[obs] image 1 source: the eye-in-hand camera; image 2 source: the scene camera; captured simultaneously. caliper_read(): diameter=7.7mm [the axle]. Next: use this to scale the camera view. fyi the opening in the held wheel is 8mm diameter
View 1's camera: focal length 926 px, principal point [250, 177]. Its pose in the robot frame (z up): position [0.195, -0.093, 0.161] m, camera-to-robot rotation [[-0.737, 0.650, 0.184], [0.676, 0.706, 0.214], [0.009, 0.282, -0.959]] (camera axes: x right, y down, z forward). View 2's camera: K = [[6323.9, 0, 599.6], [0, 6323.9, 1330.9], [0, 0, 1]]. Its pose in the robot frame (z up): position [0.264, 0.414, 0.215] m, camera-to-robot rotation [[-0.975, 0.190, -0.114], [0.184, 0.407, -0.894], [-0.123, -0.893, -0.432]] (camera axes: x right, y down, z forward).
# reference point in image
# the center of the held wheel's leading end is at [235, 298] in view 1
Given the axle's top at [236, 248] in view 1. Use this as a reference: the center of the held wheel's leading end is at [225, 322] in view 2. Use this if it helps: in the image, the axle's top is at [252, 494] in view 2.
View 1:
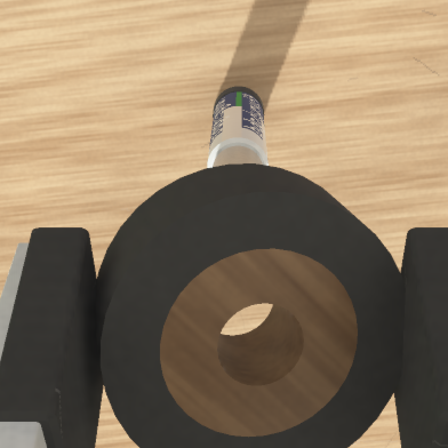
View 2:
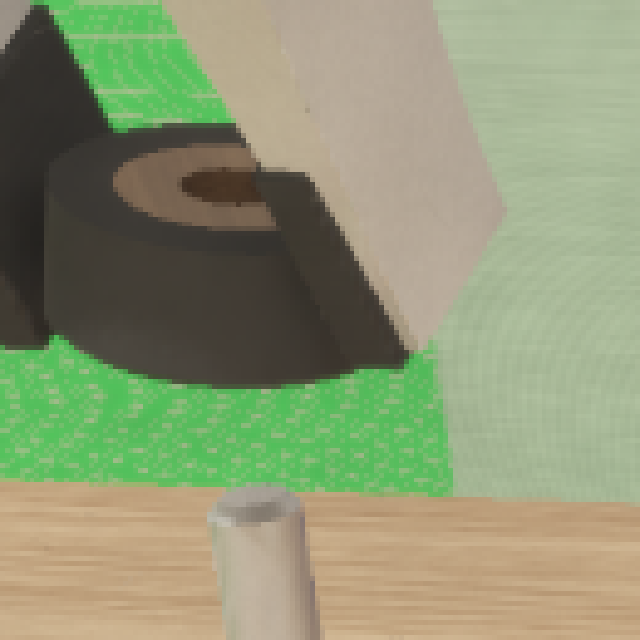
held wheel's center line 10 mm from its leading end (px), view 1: [258, 339]
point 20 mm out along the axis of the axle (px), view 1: [235, 323]
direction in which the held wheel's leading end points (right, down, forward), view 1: [-0.22, -0.25, 0.94]
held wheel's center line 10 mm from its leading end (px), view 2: [230, 201]
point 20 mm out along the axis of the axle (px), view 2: [214, 250]
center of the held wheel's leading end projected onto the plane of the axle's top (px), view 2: [251, 494]
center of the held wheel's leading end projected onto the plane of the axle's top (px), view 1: [236, 248]

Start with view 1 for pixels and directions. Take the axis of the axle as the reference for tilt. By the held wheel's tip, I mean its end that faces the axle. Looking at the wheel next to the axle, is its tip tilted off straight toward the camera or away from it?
Its tip is tilted off away from the camera.

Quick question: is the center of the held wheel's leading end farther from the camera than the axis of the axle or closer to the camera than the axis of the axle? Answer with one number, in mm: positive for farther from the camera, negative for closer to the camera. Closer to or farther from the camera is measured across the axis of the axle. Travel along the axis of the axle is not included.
0.0

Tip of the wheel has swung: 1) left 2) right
1
